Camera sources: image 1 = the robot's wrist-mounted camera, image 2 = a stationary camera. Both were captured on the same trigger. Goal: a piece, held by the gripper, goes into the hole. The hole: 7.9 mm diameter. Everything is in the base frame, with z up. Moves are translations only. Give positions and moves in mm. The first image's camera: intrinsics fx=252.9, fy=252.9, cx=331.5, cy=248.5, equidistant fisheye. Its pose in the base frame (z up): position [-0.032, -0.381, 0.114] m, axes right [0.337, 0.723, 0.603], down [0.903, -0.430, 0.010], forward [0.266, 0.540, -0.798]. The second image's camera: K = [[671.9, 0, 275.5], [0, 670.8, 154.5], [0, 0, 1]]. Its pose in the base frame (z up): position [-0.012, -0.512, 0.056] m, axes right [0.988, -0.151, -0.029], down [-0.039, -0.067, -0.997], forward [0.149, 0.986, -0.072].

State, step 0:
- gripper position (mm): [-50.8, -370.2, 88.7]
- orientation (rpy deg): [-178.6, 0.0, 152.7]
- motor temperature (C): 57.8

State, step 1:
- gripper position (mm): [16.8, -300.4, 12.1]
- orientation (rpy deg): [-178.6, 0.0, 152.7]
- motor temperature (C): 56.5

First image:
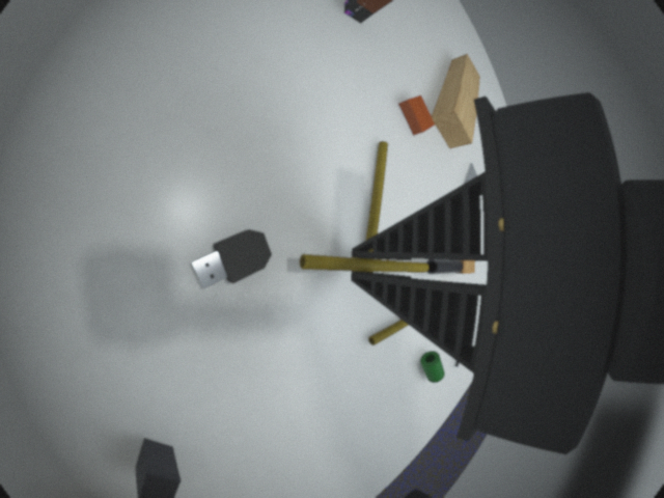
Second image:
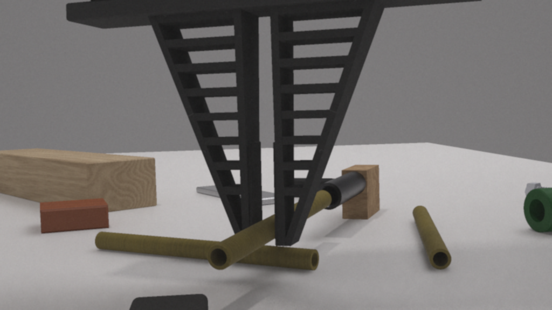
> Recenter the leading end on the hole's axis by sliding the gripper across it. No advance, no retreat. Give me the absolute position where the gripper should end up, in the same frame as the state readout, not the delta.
[16.2, -300.1, 11.8]

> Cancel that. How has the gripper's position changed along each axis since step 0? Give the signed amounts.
[67.6, 69.8, -76.6]

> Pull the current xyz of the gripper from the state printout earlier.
[16.8, -300.4, 12.1]

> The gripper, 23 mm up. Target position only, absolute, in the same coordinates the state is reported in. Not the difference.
[16.8, -300.4, 35.1]
